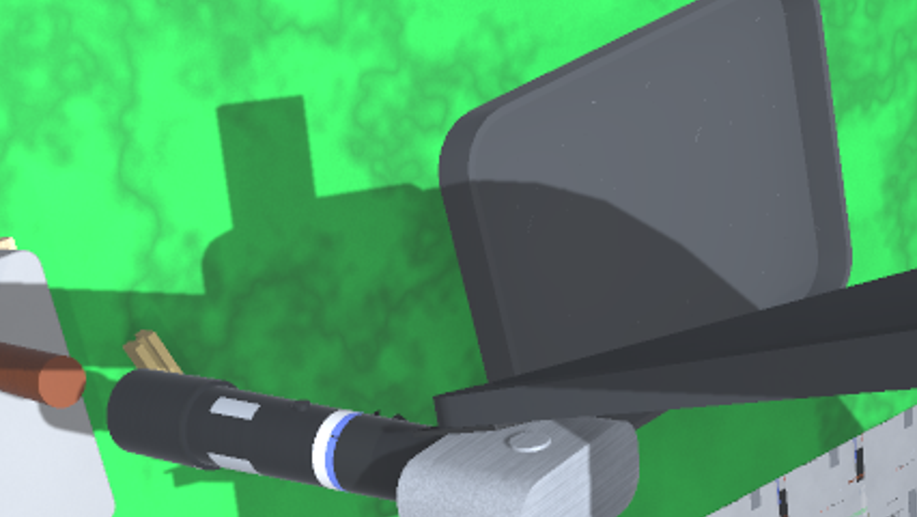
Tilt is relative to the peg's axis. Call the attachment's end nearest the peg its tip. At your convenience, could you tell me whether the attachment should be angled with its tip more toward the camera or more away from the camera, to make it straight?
Away

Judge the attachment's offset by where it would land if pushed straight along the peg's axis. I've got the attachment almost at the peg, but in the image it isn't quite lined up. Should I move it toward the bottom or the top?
top
